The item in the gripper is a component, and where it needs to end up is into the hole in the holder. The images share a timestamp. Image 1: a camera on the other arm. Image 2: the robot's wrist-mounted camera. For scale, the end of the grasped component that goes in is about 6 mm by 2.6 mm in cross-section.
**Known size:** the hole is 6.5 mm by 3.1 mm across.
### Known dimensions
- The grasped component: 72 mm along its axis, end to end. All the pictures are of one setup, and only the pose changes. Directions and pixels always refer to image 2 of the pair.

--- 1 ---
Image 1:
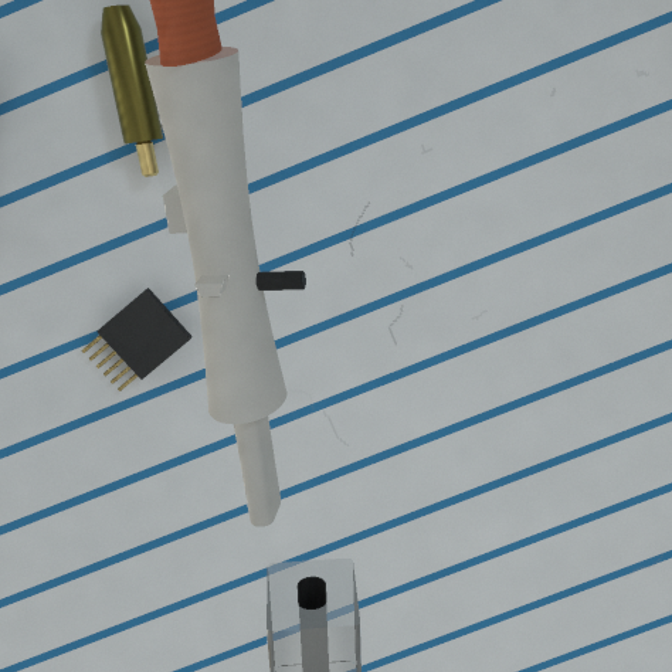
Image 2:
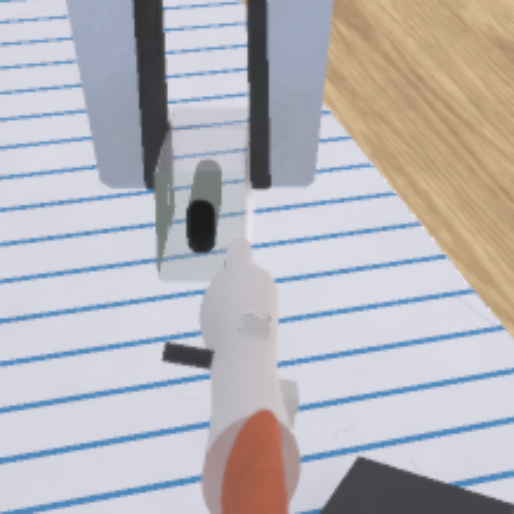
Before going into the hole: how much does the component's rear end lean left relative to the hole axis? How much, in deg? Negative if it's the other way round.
-4
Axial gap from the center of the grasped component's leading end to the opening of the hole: 0.0112 m

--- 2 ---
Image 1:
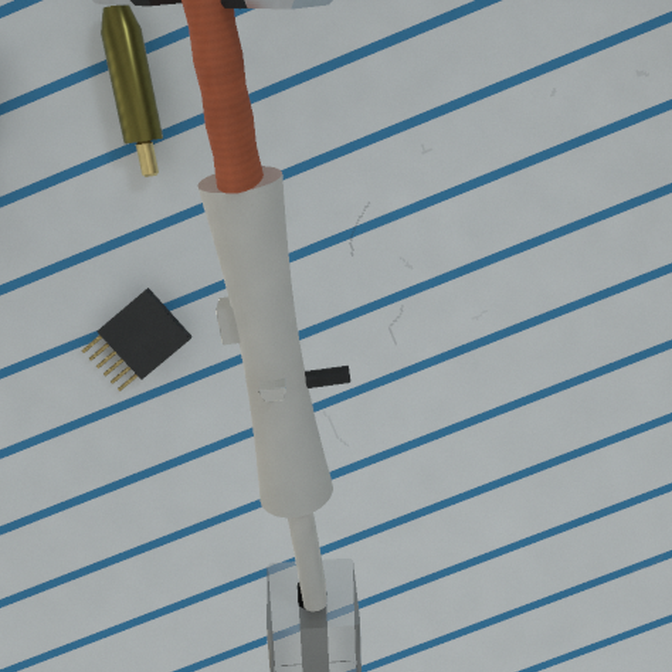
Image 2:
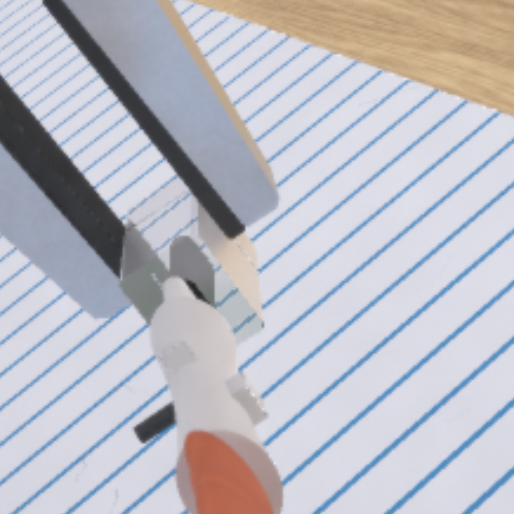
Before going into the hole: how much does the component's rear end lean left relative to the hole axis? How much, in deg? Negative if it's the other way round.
-5
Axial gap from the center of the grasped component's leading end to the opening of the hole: 0.0003 m

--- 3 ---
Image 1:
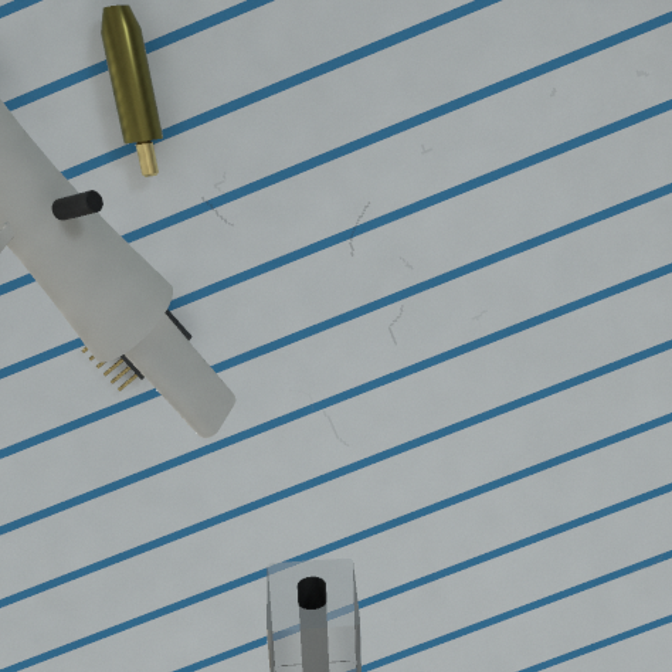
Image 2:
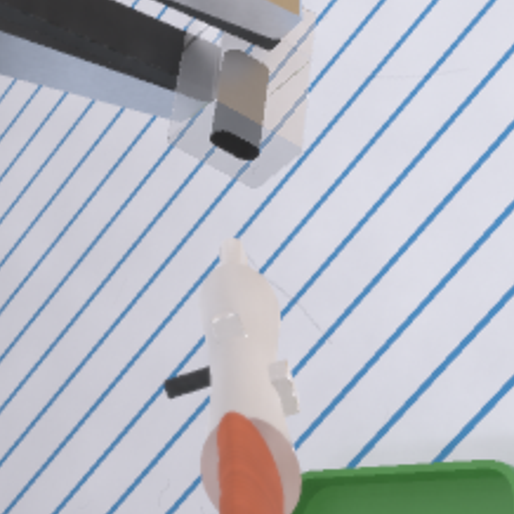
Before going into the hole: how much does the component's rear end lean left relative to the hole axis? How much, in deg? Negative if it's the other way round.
-4
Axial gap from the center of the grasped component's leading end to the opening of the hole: 0.0241 m

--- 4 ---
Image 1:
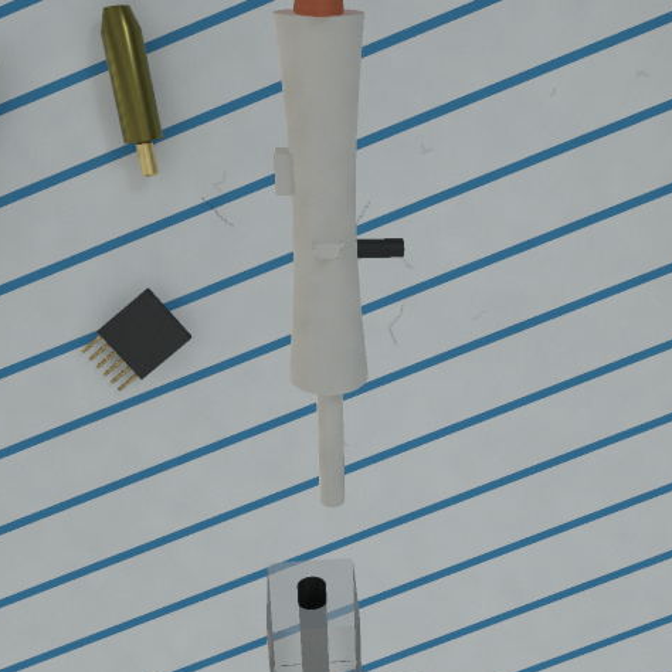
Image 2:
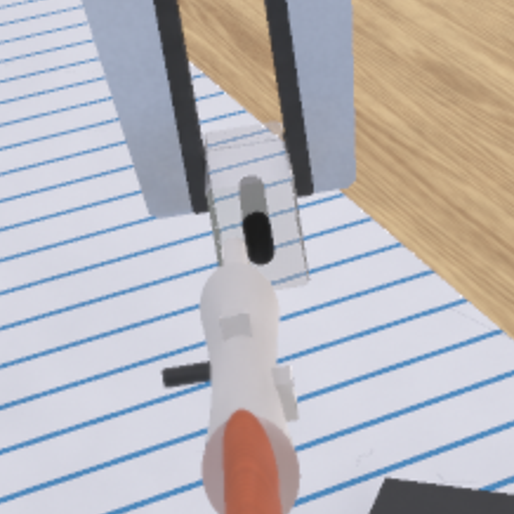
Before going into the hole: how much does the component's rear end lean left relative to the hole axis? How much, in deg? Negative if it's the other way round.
1
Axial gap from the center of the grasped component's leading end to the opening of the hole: 0.0146 m

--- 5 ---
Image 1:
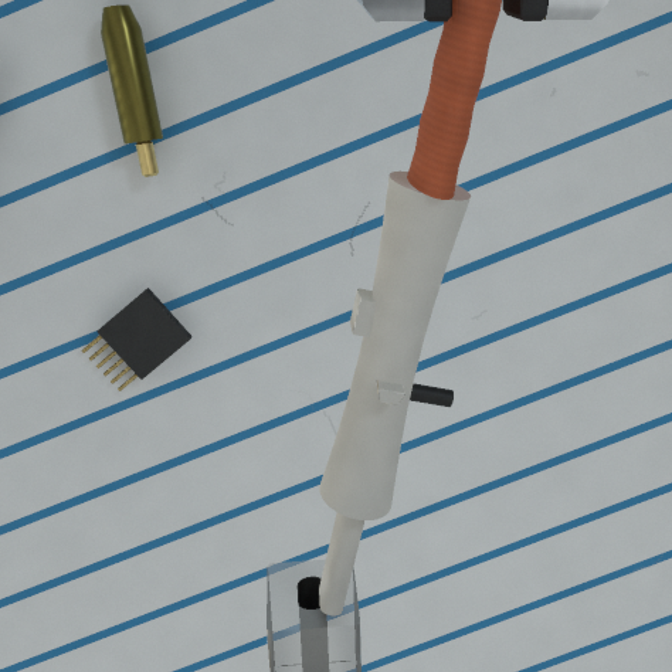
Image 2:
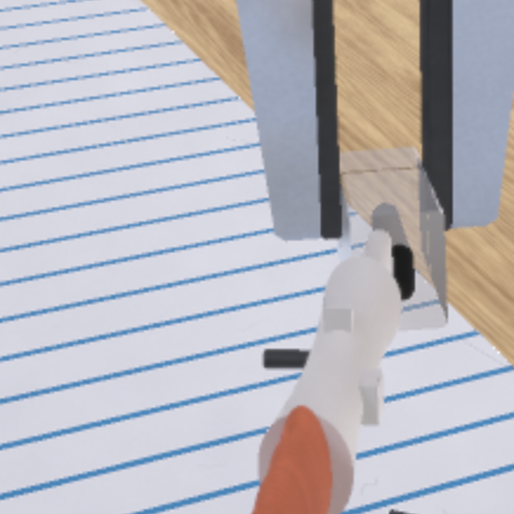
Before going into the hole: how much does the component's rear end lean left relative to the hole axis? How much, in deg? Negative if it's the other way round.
13
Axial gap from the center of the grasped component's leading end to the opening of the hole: 0.0004 m
